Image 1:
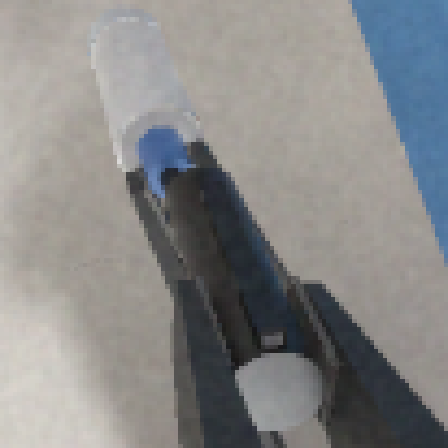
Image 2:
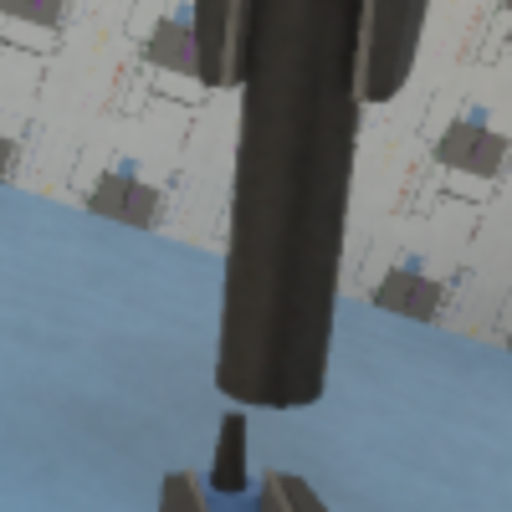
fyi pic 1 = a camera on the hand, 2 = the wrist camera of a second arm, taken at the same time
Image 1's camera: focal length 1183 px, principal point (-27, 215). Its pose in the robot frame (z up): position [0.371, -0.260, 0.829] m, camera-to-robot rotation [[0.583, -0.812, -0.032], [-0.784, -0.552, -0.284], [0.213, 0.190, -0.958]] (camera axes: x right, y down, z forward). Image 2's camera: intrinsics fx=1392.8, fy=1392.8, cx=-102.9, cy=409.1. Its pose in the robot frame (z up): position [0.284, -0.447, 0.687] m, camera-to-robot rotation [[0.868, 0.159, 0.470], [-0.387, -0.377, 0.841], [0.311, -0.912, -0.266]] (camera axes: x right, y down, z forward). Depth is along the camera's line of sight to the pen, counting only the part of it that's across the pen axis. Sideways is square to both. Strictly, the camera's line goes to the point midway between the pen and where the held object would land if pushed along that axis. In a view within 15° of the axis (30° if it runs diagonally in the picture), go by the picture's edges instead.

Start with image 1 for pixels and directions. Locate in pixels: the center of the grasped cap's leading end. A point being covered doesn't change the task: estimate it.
(200, 197)

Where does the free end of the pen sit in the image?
(179, 200)

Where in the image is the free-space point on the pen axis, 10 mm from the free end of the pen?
(189, 230)

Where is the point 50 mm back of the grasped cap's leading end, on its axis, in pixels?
(273, 387)

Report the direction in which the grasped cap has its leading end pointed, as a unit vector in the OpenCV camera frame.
[0.00, -0.46, 0.89]

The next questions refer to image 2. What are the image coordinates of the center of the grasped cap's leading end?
(268, 387)

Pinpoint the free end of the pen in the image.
(234, 416)

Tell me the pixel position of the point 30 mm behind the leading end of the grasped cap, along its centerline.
(300, 103)

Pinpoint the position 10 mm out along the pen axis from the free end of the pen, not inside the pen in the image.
(243, 328)

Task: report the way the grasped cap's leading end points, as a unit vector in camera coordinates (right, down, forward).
[0.01, 0.91, 0.41]

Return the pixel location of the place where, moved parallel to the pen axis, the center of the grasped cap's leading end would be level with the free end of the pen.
(265, 413)

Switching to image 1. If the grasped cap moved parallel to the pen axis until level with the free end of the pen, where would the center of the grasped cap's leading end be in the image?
(197, 188)

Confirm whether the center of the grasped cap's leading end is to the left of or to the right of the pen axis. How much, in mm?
Right, 3.3 mm

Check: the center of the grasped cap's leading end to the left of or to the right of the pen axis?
Right

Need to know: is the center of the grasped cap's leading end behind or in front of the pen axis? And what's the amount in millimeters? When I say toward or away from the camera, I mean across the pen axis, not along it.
In front, 0.9 mm
